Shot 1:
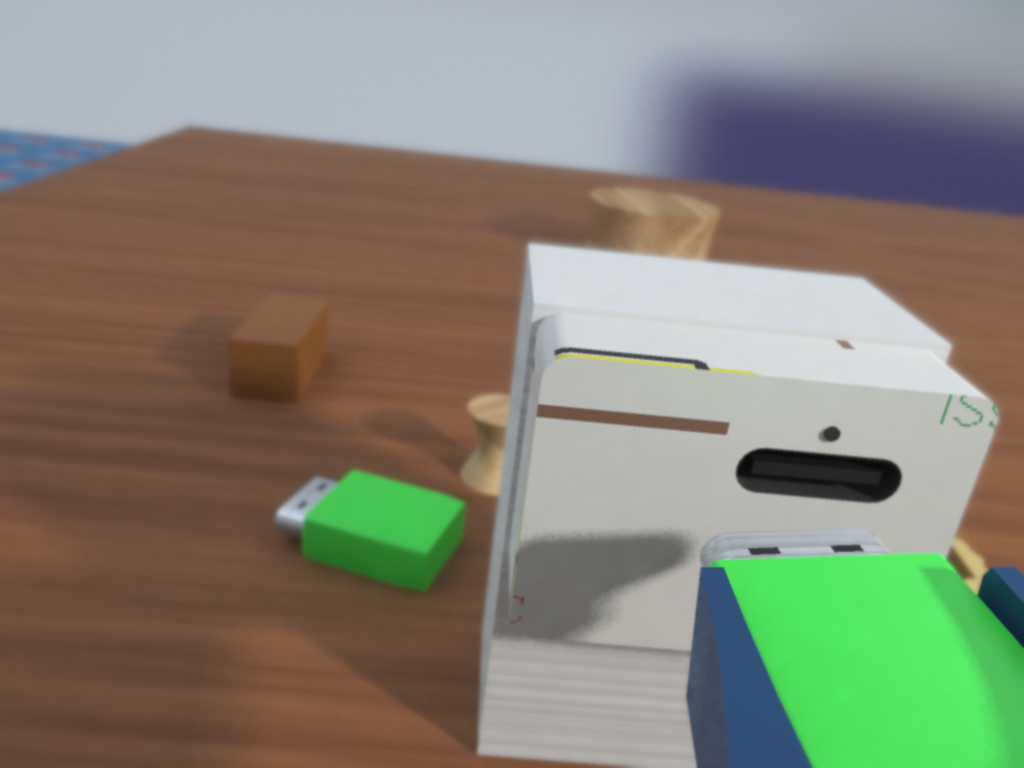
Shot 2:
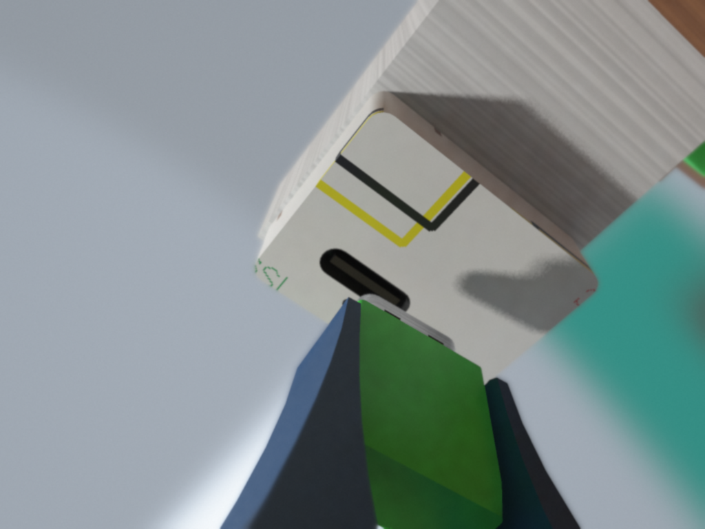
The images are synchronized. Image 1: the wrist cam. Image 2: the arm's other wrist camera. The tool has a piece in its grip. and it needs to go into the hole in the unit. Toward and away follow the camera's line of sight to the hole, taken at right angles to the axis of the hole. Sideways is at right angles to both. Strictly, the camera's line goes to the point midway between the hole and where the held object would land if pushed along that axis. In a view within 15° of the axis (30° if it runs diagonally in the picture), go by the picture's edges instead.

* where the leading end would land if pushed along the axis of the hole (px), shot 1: (758, 493)
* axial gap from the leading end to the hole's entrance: 12.5 mm
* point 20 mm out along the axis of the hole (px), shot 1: (884, 573)
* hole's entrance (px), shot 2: (365, 283)
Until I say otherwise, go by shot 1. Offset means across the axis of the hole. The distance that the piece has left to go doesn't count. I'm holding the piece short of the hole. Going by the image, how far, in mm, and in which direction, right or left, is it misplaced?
7.5 mm, left
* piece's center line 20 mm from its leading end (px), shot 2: (403, 401)
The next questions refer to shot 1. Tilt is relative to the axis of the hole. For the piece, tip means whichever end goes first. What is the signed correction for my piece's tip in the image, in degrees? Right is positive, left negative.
2°
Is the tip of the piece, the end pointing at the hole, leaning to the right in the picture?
No
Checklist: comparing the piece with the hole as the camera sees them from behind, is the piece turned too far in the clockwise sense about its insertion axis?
No
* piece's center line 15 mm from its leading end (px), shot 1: (844, 642)
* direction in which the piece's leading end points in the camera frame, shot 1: [-0.05, -0.41, 0.91]
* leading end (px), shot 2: (405, 327)
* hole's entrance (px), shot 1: (818, 475)
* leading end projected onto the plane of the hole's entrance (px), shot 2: (403, 291)
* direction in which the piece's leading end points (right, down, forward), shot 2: [0.09, -0.46, 0.89]
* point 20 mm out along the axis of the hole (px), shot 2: (362, 344)
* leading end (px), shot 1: (789, 550)
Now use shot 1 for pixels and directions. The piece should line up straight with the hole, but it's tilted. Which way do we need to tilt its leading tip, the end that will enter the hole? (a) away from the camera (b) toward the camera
a
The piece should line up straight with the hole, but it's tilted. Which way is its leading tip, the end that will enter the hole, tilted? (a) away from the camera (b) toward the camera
b
